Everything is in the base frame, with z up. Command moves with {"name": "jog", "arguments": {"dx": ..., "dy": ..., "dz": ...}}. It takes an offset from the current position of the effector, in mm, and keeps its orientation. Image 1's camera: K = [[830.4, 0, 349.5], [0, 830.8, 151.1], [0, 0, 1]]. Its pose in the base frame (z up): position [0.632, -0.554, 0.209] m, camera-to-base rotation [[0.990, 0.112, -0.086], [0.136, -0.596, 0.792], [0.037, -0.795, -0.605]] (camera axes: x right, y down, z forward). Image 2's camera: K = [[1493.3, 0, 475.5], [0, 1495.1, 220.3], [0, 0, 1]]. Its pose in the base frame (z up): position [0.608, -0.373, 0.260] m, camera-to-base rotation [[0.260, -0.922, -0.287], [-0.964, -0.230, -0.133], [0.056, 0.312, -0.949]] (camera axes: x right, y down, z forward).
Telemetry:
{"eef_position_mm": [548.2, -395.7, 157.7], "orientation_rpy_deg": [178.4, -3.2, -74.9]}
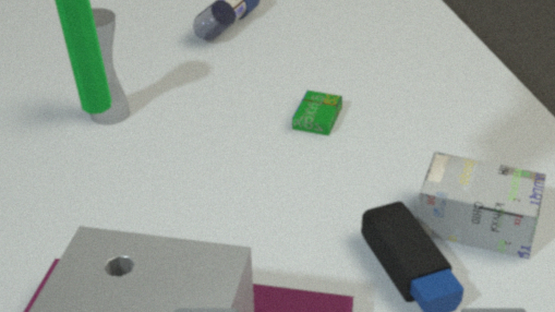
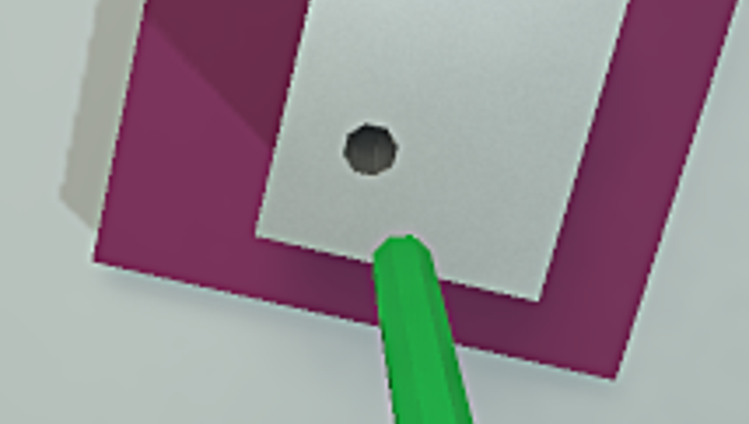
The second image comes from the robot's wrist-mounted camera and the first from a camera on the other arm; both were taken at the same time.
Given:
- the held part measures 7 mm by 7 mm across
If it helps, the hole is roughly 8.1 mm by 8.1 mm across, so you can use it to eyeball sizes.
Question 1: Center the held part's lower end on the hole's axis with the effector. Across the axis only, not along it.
{"name": "jog", "arguments": {"dx": -3.8, "dy": 3.6, "dz": 0.0}}
